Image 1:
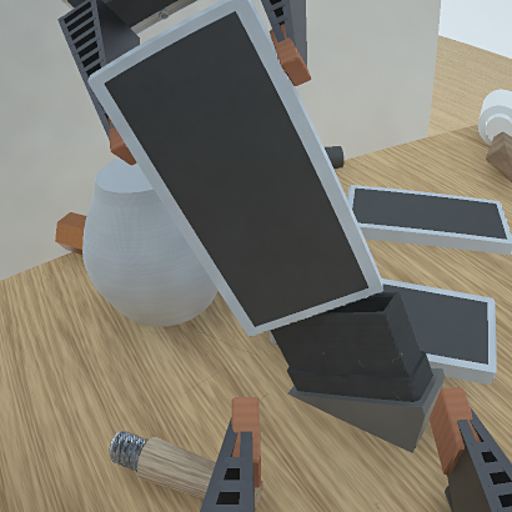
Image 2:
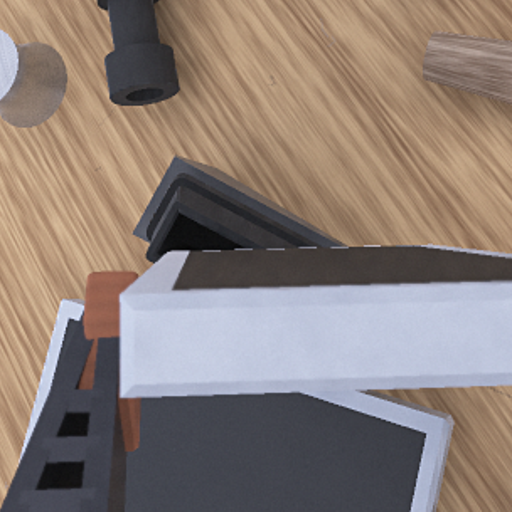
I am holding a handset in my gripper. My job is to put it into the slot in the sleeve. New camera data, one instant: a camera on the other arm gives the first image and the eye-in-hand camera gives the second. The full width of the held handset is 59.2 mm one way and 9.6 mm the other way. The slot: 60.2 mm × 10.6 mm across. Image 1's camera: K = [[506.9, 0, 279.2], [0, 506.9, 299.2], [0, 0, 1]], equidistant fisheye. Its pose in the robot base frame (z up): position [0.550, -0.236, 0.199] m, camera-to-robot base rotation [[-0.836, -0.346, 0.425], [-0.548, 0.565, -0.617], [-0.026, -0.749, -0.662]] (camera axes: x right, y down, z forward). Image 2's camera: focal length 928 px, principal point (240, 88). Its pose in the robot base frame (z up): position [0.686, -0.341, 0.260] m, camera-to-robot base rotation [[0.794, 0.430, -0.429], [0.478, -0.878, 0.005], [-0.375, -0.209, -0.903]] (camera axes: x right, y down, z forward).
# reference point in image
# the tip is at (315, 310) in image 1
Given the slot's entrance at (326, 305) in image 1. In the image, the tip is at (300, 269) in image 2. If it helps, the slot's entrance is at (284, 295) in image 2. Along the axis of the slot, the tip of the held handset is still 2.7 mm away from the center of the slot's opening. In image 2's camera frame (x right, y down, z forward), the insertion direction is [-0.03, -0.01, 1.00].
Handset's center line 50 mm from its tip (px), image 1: (260, 208)
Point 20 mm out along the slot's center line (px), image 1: (307, 264)
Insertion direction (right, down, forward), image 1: [0.41, 0.82, 0.39]
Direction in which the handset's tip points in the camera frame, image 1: [0.43, 0.74, 0.52]
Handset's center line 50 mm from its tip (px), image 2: (330, 285)
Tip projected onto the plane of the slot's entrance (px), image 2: (299, 266)
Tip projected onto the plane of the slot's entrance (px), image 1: (317, 315)
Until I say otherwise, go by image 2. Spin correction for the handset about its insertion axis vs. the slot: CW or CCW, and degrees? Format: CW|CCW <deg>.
CW 30
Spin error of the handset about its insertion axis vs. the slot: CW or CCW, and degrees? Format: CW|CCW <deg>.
CCW 30
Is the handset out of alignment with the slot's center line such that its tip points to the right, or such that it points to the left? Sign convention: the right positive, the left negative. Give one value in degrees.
0
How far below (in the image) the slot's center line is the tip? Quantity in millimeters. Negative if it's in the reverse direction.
-6.6
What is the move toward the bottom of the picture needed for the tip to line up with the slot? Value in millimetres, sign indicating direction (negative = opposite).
6.6
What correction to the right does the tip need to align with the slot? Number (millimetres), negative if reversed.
-3.5
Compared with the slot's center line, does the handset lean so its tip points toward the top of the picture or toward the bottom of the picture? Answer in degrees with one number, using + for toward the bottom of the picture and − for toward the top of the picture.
9
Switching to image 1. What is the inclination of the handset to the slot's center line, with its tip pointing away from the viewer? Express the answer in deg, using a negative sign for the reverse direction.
8
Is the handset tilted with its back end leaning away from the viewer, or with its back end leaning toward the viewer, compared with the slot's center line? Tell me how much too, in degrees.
Toward, 8 degrees
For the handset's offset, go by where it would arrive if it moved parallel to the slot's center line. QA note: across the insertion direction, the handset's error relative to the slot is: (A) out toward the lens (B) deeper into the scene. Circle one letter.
A
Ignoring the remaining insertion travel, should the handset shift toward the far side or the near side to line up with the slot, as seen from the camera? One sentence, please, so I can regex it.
It should shift toward the far side.
